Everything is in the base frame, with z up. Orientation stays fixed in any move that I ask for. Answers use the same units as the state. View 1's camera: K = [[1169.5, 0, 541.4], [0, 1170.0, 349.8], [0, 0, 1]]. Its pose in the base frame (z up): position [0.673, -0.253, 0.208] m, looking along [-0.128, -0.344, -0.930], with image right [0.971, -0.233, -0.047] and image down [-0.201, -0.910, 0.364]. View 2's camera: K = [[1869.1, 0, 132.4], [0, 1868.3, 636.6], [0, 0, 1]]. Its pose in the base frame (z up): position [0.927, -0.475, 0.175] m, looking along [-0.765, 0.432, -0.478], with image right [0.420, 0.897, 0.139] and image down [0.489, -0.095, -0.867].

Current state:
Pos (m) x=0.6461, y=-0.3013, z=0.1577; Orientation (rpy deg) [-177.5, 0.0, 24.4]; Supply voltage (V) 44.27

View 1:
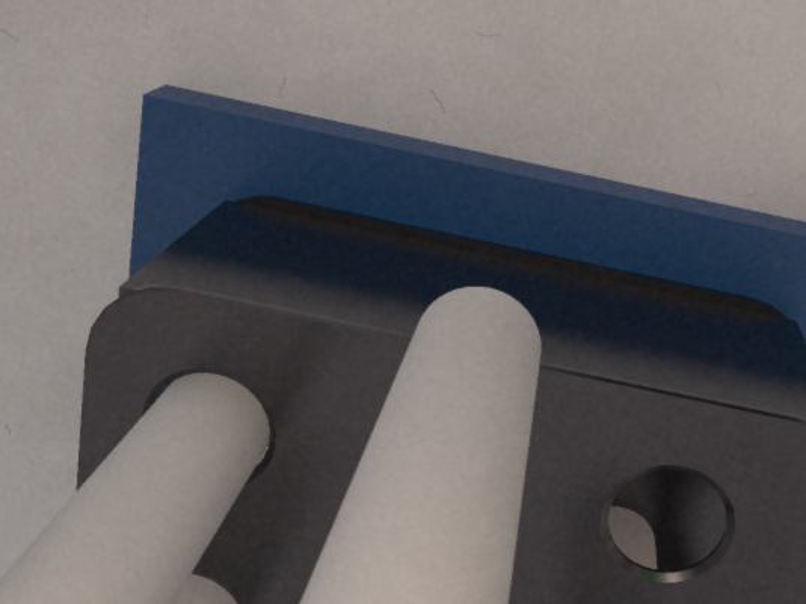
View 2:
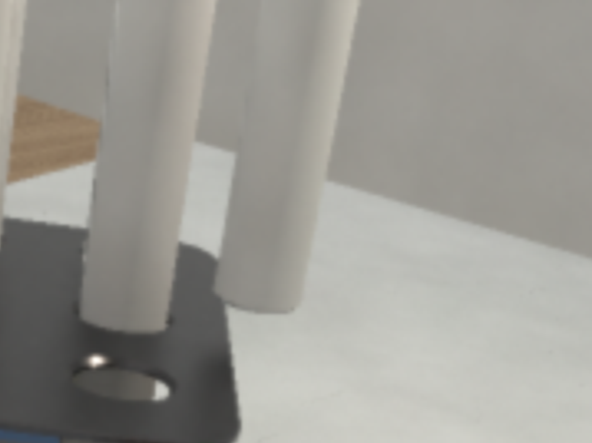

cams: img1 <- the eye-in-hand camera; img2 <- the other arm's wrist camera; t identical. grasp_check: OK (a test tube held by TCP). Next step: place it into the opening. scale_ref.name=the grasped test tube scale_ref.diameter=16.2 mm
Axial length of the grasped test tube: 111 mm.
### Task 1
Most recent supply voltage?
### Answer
44.27 V
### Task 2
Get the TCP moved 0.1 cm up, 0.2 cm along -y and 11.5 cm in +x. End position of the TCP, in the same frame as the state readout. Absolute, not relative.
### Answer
x=0.7611, y=-0.3033, z=0.1587
